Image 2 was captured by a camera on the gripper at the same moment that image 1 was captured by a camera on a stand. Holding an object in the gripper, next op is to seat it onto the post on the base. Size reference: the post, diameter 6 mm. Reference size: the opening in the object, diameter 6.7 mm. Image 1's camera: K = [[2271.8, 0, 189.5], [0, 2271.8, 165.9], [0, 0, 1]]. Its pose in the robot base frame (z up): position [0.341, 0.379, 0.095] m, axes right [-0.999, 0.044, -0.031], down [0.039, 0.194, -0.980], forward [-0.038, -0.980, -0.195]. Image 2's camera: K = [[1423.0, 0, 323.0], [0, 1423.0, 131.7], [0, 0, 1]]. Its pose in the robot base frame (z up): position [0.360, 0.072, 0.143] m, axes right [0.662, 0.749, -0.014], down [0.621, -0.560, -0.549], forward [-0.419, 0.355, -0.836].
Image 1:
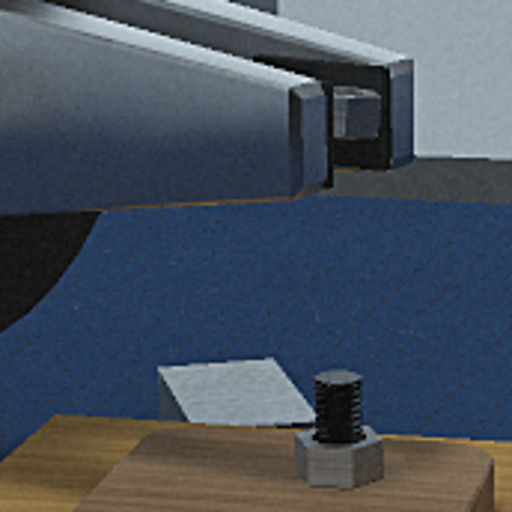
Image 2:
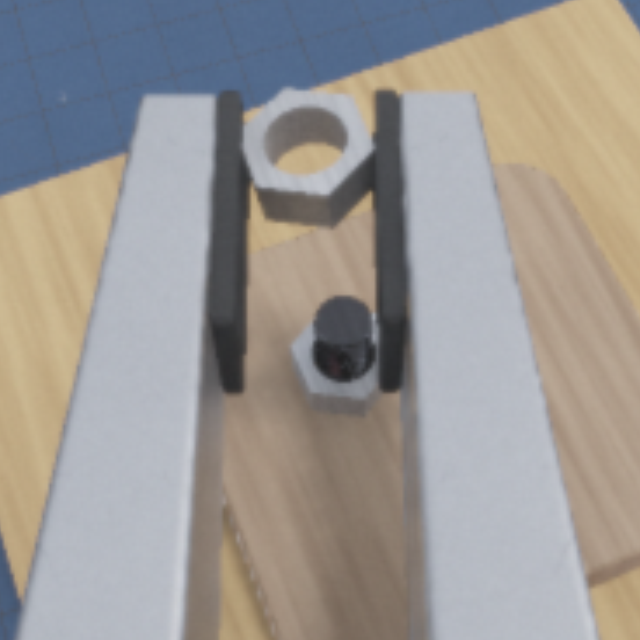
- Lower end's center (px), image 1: [333, 132]
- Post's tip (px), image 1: [337, 377]
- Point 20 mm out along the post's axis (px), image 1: [334, 217]
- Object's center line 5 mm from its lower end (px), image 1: [337, 91]
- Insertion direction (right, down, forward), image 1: [0.03, 0.98, 0.20]
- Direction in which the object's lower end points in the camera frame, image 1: [-0.08, 0.98, 0.16]
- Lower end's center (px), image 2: [312, 177]
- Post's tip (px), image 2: [343, 320]
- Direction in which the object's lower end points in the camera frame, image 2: [0.11, 0.60, 0.80]
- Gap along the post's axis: 30 mm
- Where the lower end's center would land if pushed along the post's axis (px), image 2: [318, 335]
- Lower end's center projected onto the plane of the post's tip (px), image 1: [338, 370]
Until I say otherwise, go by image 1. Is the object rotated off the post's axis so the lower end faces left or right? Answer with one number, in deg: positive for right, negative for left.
-6
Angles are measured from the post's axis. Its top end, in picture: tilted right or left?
right
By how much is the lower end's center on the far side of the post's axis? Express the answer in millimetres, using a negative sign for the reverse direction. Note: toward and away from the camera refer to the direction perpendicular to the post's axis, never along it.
3
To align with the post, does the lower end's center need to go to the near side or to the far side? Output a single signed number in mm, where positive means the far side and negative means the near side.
-3
